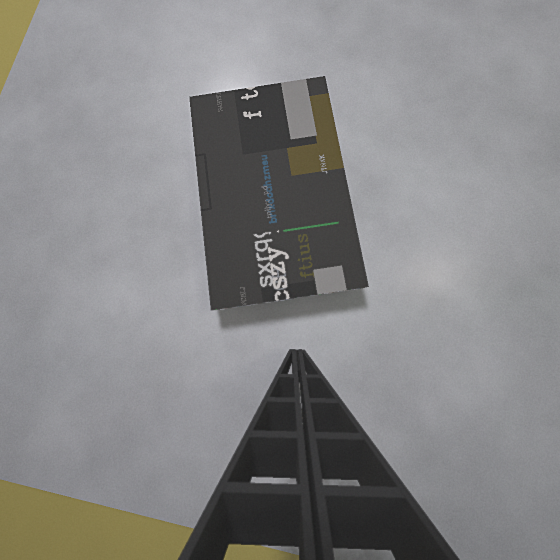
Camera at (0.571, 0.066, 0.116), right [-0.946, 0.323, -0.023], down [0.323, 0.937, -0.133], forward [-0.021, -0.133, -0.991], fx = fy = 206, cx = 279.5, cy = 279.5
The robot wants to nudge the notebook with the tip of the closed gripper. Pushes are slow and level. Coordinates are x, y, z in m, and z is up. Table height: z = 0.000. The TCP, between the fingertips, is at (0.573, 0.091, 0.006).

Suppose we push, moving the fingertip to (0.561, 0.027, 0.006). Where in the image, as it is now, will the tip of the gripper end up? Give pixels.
(279, 234)

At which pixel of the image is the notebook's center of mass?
(272, 190)

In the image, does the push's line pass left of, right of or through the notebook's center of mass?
Through it

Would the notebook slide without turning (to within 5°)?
Yes.

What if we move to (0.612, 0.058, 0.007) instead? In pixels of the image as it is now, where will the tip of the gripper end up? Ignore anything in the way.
(206, 318)

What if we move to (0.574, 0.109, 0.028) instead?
(314, 411)
